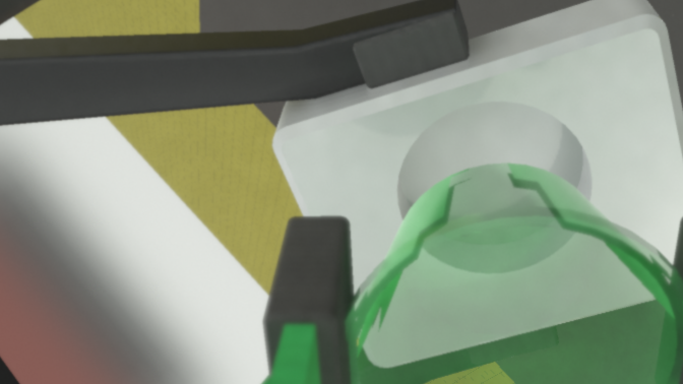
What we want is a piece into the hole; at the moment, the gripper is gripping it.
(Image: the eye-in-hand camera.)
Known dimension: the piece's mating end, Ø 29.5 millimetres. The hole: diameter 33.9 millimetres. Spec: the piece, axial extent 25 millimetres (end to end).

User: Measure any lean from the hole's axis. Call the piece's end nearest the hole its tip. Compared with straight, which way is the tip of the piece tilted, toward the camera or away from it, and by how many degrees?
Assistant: Toward the camera, 2°
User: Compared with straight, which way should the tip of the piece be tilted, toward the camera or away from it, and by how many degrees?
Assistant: Away from the camera, 2°
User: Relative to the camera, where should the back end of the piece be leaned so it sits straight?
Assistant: Toward the camera
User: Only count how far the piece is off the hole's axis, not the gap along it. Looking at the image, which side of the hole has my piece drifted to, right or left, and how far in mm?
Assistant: Left, 0.8 mm
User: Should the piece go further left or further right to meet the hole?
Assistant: right
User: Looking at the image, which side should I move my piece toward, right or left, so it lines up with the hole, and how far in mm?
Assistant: Right, 0.8 mm
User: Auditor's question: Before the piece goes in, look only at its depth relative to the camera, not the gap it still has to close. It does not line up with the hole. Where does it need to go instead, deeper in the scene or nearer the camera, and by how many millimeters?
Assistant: Deeper in the scene, 5.9 mm
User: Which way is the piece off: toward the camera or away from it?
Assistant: Toward the camera, 5.9 mm.
